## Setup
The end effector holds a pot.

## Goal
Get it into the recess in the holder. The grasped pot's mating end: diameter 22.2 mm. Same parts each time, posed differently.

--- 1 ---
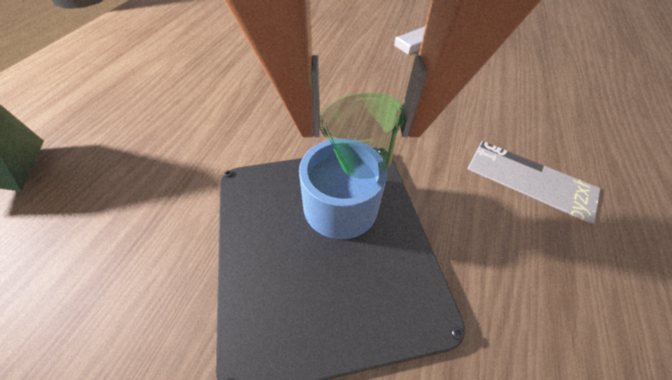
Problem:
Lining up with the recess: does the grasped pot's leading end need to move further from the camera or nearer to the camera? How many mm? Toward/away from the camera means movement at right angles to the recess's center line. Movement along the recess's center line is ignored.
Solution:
further, 1.2 mm

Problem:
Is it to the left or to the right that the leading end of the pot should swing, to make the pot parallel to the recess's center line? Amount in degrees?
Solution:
left, 11°
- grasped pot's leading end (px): [365, 161]
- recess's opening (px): [343, 168]

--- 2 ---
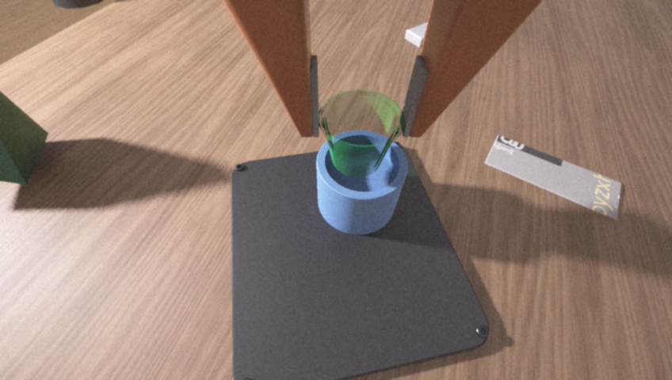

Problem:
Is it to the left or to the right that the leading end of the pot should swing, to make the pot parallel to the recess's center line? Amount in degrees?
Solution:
0°
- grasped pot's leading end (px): [356, 157]
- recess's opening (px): [361, 161]

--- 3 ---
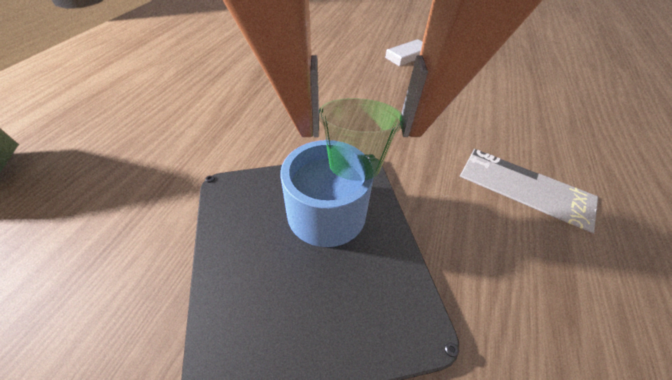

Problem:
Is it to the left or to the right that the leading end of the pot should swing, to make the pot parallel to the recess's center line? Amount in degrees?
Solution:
right, 1°
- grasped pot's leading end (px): [354, 166]
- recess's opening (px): [327, 170]

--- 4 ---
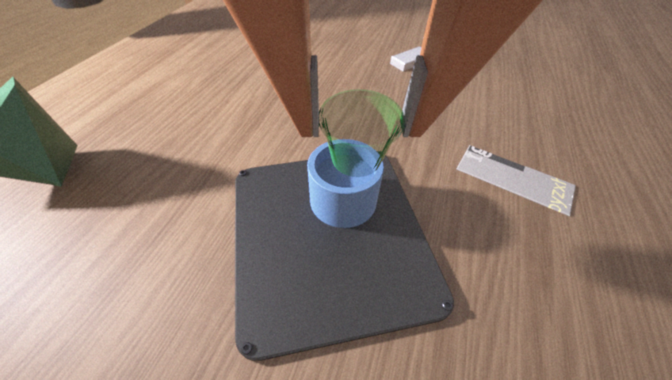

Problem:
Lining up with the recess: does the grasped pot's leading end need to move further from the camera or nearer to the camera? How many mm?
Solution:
further, 17.6 mm

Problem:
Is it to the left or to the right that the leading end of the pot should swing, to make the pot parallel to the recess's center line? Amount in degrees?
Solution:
right, 1°
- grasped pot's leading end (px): [356, 157]
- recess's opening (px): [345, 163]

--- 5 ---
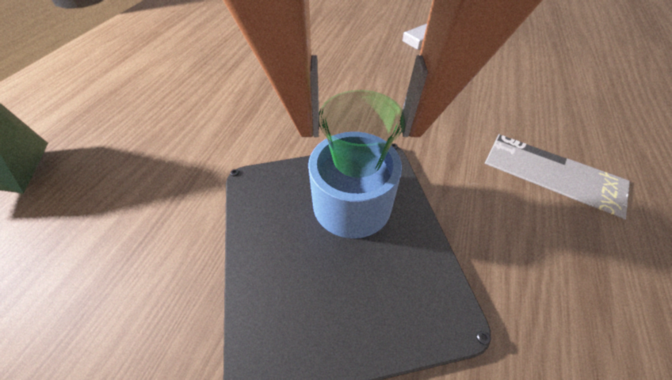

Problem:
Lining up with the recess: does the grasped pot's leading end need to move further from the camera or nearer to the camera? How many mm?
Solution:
nearer, 2.3 mm

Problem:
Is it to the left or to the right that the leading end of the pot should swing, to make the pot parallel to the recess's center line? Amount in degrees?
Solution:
0°
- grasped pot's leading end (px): [357, 158]
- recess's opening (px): [354, 162]

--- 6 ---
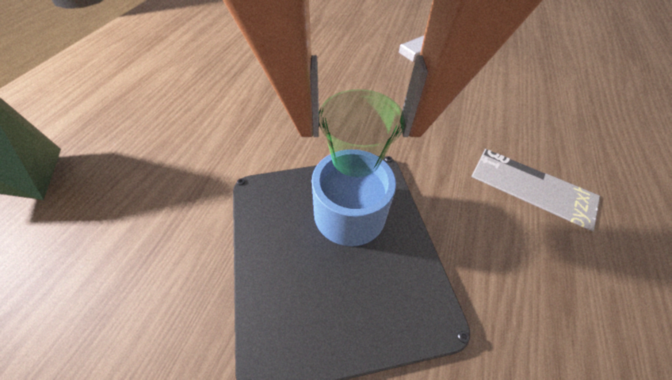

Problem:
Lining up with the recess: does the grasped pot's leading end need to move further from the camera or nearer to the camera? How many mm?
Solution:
0.0 mm

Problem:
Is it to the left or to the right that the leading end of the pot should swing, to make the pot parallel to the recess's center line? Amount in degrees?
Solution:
0°
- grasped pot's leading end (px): [356, 157]
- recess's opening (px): [353, 179]

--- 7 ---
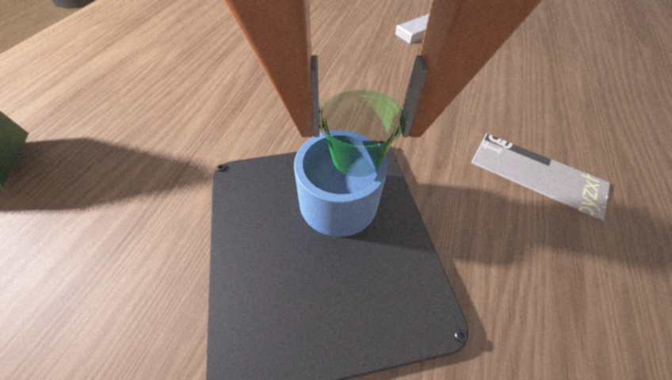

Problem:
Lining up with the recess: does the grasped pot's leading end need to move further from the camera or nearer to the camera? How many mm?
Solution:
nearer, 3.5 mm

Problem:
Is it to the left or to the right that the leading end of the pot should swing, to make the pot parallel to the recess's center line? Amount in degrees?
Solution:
left, 1°
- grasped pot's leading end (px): [357, 157]
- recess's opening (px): [340, 162]

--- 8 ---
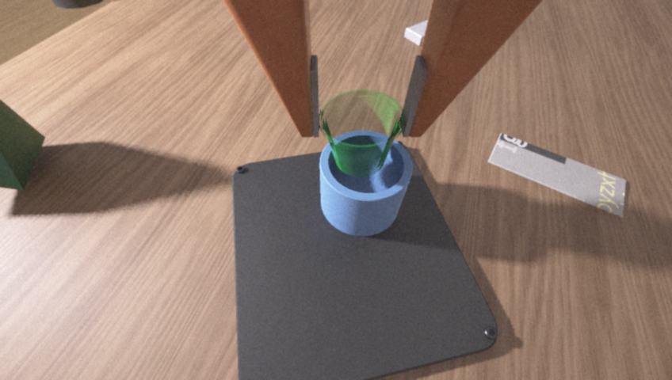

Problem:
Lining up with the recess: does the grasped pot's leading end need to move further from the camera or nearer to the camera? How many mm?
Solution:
nearer, 1.2 mm

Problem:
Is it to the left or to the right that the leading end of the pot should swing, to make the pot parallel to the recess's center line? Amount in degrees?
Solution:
left, 4°
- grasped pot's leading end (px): [360, 157]
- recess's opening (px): [365, 162]
